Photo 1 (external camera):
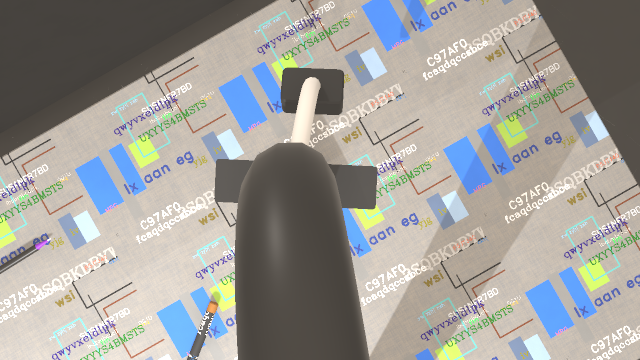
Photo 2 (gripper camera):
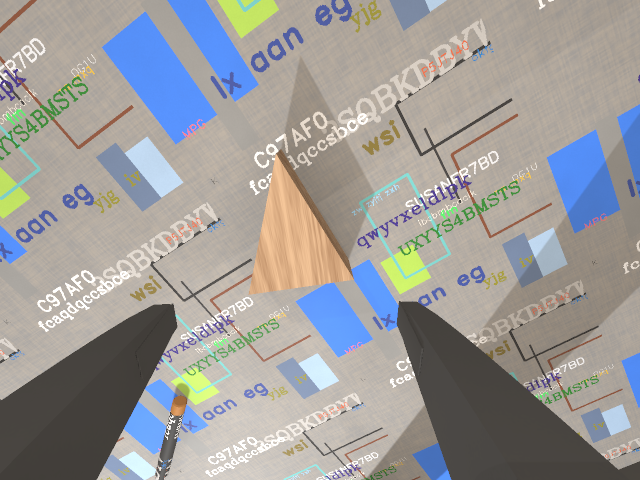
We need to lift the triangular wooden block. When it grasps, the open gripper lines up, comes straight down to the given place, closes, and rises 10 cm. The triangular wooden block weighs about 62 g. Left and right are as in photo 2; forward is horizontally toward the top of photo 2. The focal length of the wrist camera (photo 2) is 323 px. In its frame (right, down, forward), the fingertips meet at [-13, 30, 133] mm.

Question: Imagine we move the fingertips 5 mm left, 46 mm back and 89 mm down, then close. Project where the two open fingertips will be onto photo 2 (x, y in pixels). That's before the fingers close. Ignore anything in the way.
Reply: [227, 300] and [354, 298]

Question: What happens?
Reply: The fingers miss it, and close on air.
